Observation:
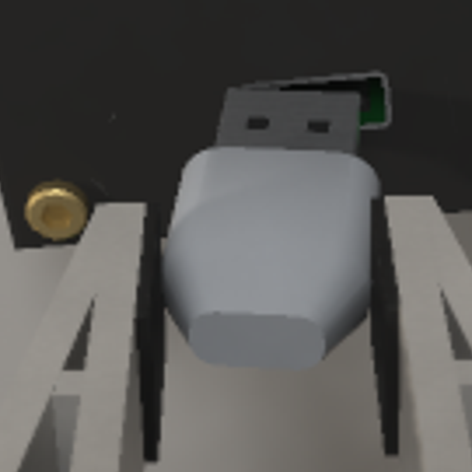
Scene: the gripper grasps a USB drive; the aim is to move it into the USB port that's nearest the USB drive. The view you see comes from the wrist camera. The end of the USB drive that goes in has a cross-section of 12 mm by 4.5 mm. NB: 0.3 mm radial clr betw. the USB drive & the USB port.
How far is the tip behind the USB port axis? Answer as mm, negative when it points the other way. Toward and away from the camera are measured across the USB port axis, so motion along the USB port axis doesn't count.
-0.1

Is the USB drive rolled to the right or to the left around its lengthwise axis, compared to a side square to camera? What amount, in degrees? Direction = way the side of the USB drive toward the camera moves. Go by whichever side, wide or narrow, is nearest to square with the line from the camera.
left, 8°

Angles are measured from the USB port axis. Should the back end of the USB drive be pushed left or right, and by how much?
Right, 4°

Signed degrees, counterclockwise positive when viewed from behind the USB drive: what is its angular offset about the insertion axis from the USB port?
-6

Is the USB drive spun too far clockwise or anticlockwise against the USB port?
clockwise

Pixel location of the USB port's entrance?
[315, 105]

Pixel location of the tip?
[294, 110]

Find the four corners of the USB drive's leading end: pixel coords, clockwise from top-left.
[227, 86], [361, 91], [360, 133], [228, 128]

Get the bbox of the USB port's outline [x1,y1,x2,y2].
[243, 75, 387, 135]

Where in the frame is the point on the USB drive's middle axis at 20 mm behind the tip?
[272, 246]

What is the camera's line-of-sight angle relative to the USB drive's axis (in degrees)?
34°

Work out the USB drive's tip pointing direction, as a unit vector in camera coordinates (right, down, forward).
[0.11, -0.60, 0.79]

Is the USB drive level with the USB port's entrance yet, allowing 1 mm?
yes

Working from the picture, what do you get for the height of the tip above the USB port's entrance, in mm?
0.9 mm

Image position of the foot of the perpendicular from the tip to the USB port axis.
[315, 111]

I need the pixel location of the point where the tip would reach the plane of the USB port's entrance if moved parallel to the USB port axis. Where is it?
[294, 104]
